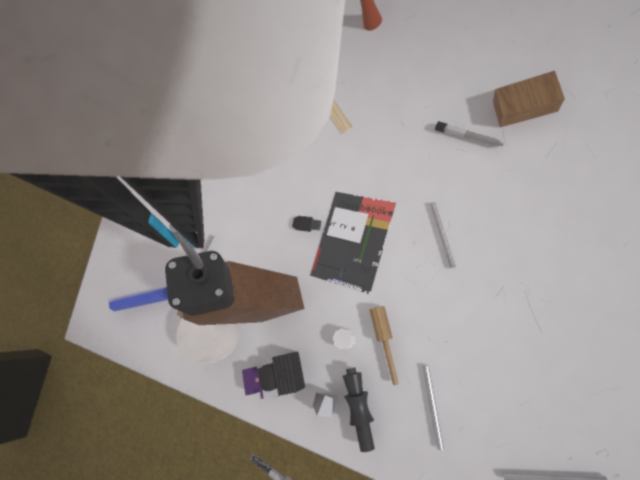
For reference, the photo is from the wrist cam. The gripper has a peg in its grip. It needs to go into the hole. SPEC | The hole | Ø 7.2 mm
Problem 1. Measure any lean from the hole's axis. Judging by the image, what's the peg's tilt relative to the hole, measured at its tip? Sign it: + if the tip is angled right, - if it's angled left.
-5°
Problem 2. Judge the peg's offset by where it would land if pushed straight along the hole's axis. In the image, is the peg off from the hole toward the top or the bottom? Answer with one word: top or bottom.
top
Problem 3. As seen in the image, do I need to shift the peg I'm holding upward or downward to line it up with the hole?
downward
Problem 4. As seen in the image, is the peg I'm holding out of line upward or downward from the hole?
upward
